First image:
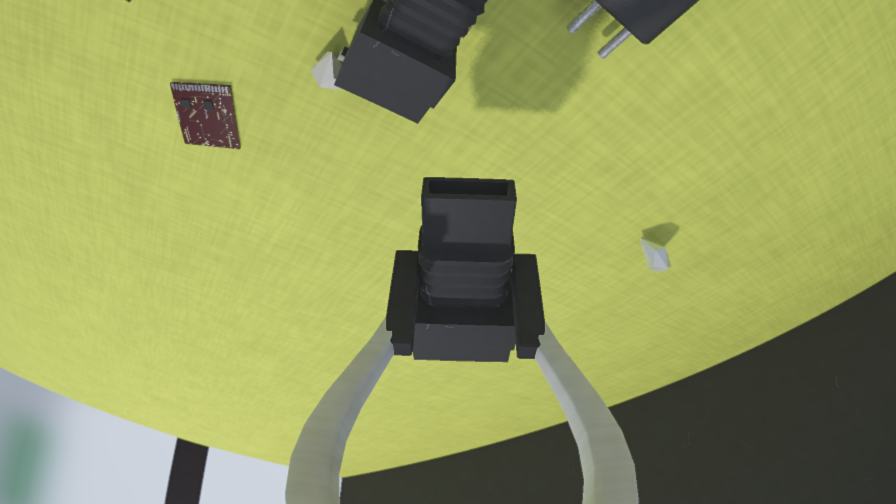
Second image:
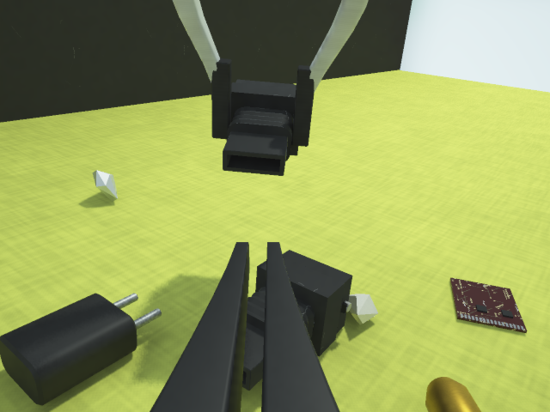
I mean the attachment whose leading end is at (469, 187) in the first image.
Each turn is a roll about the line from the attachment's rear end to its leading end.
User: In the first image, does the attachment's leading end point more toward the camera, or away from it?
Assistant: Toward
